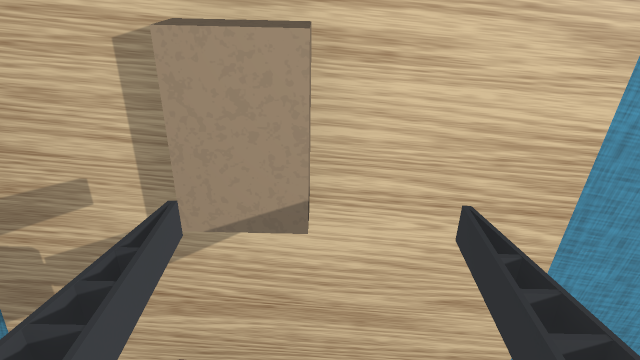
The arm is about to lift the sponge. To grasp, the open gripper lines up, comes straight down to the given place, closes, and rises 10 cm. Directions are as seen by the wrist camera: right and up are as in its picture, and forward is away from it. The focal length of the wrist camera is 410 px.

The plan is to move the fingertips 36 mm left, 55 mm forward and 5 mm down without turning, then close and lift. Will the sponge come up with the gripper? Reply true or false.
true
